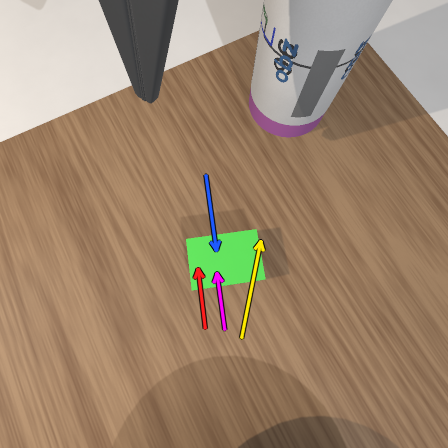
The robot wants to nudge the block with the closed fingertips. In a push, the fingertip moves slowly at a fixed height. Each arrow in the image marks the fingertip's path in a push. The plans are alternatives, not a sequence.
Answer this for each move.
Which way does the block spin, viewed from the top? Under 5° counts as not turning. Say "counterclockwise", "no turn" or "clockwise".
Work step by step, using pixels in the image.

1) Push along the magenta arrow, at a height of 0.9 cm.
Center of mass: (224, 260)
Path: (224, 329) to (217, 273)
Looking along the push, its line passes 0.6 cm left of the center of mass.
Pushing on the left turns it clockwise.
Answer: clockwise

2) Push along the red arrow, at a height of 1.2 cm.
Center of mass: (224, 260)
Path: (205, 328) to (198, 269)
Looking along the push, its line passes 1.8 cm left of the center of mass.
Pushing on the left turns it clockwise.
Answer: clockwise
